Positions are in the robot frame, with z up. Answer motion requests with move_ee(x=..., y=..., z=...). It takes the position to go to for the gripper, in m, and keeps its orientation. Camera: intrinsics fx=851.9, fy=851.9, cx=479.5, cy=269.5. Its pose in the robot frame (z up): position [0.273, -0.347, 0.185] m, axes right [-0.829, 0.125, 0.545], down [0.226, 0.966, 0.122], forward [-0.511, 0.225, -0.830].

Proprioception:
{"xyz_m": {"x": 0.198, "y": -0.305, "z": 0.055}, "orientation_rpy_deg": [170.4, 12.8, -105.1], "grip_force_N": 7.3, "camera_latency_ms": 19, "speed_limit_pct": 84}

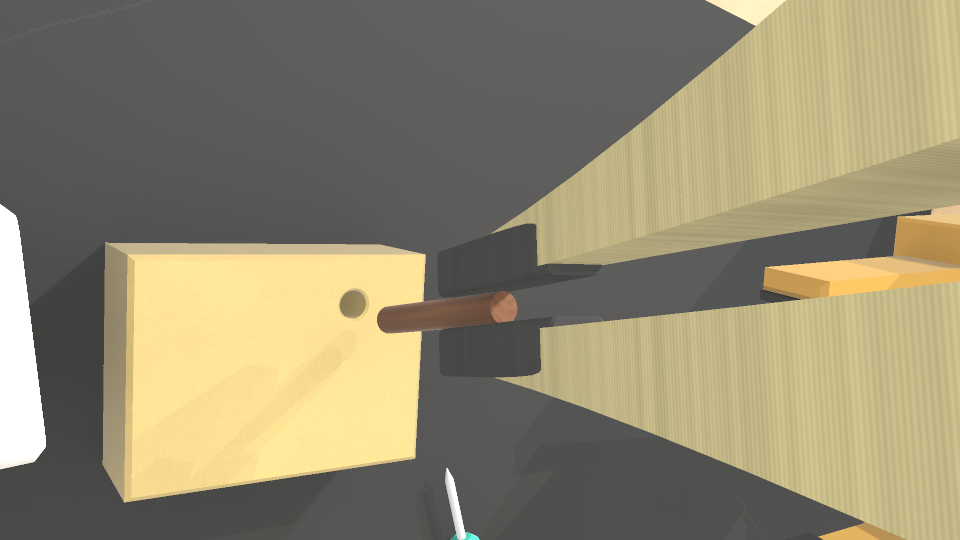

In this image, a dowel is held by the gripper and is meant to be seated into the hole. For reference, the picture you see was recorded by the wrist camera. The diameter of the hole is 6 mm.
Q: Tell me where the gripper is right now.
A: {"x": 0.198, "y": -0.305, "z": 0.055}

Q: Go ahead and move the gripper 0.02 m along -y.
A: move_ee(x=0.198, y=-0.325, z=0.055)

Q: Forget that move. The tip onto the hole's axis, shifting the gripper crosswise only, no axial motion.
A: move_ee(x=0.202, y=-0.308, z=0.055)
